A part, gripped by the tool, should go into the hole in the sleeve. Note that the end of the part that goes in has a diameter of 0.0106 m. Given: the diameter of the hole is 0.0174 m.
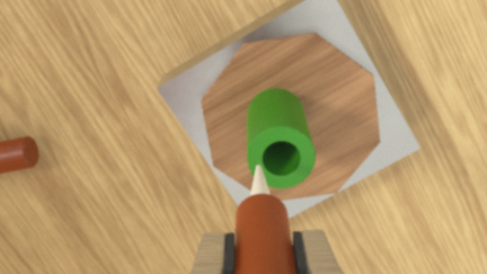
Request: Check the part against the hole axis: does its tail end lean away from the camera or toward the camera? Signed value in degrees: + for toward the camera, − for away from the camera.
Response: 0
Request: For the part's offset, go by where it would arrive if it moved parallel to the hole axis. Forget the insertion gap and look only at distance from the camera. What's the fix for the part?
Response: Move it away from the camera.
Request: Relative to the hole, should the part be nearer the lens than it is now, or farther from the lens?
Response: Farther
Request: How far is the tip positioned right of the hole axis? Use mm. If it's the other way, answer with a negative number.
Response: -10.2
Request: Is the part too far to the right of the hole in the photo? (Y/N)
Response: N
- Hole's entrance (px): (281, 158)
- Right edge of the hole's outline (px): (300, 156)
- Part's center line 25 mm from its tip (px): (260, 198)
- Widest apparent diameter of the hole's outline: 39 px
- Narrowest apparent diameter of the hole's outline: 35 px
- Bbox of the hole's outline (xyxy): [262, 140, 300, 175]
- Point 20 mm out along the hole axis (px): (284, 180)
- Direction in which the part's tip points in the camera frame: [-0.02, -0.28, 0.96]
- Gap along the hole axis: 12.1 mm
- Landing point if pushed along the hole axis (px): (258, 154)
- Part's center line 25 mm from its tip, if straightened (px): (260, 198)
